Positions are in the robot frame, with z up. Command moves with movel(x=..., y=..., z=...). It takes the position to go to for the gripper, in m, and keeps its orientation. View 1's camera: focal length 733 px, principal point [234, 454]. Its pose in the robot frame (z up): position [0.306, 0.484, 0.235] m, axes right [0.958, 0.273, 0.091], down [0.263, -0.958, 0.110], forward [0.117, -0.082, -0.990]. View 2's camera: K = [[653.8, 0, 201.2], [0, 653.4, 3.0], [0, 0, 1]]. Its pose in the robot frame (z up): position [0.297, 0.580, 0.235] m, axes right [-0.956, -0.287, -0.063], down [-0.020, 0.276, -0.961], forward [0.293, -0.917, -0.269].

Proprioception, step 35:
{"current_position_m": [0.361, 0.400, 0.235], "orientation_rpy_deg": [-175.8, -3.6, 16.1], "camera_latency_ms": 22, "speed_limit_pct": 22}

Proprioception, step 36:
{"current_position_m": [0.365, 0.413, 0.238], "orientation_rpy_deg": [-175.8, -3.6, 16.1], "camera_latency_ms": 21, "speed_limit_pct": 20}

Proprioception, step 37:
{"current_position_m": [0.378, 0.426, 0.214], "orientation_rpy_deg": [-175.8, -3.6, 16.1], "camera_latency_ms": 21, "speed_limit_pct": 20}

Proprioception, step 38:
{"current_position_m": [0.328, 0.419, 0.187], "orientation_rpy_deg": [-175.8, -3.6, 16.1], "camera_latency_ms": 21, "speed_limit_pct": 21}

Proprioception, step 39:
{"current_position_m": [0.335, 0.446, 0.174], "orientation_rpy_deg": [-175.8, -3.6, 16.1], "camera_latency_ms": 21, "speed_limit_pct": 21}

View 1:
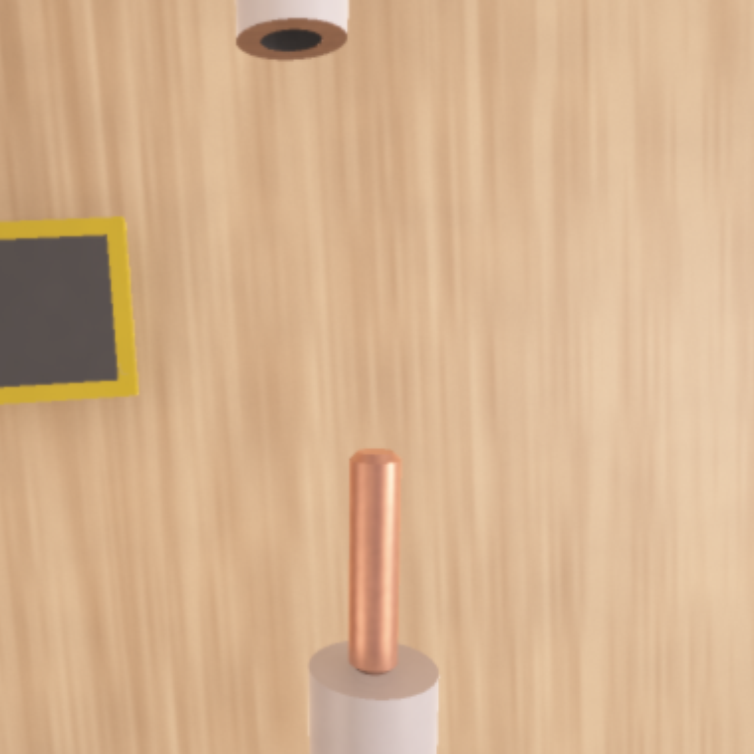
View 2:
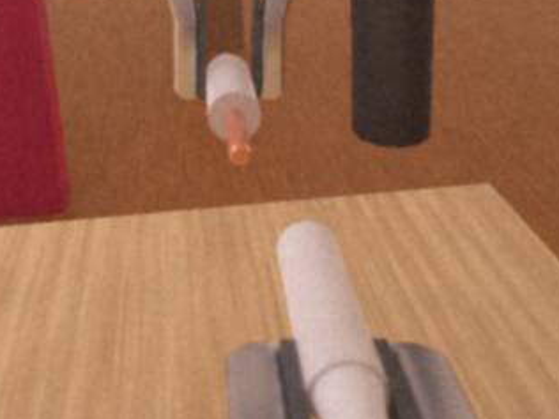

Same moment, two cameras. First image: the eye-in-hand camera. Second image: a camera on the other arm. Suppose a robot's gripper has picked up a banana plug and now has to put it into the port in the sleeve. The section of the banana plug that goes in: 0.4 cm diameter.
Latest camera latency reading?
21 ms
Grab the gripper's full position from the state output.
[0.335, 0.446, 0.174]
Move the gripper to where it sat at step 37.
movel(x=0.378, y=0.426, z=0.214)
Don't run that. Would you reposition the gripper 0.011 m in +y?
movel(x=0.335, y=0.457, z=0.174)
